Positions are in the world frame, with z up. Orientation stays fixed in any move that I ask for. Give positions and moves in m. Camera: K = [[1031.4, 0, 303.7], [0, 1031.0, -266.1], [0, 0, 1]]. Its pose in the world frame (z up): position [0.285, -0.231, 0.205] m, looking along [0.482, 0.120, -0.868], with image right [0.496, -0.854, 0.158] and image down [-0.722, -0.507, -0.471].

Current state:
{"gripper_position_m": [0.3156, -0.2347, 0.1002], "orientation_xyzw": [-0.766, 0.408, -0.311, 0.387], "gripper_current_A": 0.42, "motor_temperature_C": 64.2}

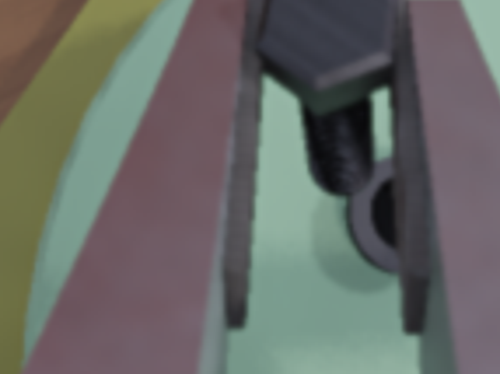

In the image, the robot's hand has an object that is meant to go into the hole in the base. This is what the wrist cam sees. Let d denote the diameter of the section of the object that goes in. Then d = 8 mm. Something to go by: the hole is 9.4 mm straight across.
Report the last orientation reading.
[-0.766, 0.408, -0.311, 0.387]
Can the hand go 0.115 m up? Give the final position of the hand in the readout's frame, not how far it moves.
[0.3156, -0.2347, 0.2152]
